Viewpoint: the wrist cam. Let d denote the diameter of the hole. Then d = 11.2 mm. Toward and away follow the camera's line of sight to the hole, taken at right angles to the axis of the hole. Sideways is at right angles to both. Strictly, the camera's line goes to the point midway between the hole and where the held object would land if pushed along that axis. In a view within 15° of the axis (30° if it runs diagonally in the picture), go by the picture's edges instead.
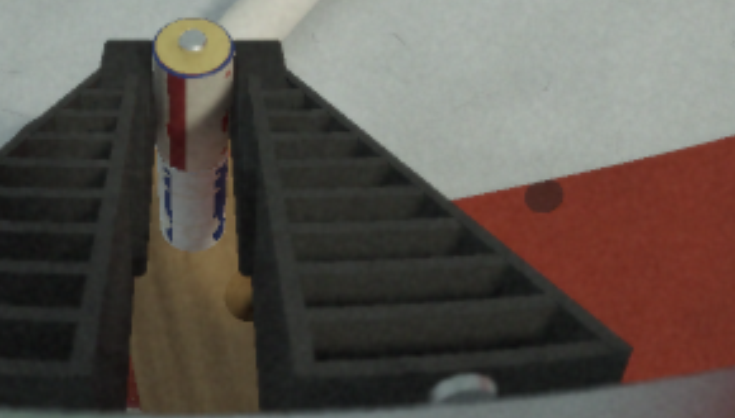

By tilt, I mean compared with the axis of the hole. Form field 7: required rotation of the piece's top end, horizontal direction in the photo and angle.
Left, 17.9°
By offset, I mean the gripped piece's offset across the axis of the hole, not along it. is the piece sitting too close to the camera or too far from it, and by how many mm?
too far from the camera, 11 mm
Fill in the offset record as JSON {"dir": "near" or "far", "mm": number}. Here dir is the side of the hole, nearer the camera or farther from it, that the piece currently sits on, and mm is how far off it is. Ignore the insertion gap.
{"dir": "far", "mm": 11}
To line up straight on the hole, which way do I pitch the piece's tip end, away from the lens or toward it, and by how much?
Toward the lens, 11.7°
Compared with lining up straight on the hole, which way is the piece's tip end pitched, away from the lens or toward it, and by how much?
Away from the lens, 11.7°
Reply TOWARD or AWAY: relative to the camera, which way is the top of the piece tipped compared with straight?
TOWARD
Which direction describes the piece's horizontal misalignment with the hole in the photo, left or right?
Left
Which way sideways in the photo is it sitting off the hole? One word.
left
